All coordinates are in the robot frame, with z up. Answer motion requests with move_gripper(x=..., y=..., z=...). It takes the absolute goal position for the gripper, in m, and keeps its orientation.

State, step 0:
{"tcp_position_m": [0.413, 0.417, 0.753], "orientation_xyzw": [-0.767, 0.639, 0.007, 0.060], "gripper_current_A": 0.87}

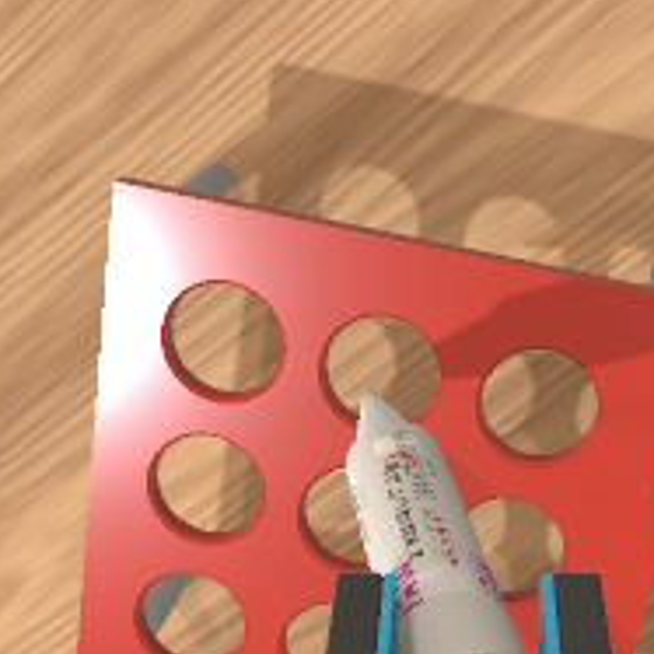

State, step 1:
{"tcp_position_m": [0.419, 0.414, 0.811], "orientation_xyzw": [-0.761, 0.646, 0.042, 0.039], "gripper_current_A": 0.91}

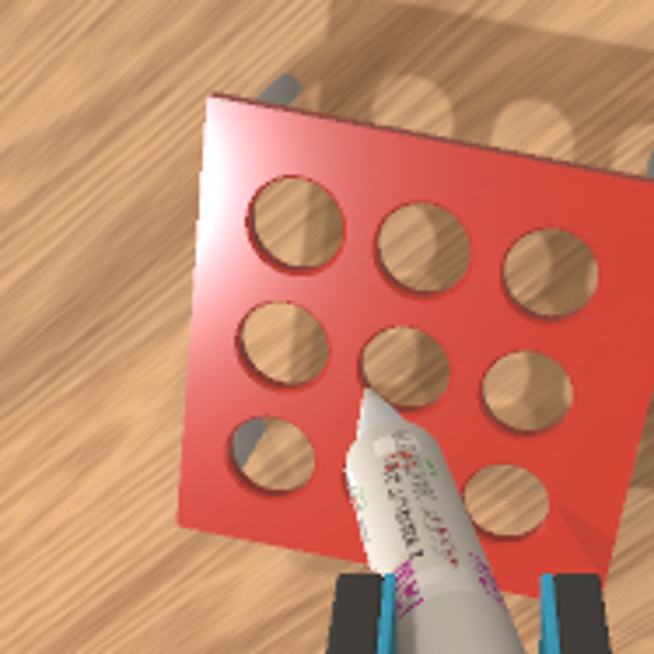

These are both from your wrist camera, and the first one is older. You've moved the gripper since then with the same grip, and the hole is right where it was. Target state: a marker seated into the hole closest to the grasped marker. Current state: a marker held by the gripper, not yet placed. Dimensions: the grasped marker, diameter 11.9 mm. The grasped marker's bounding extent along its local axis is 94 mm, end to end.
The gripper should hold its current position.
move_gripper(x=0.419, y=0.414, z=0.811)
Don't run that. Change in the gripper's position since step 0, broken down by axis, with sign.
[0.006, -0.003, 0.058]
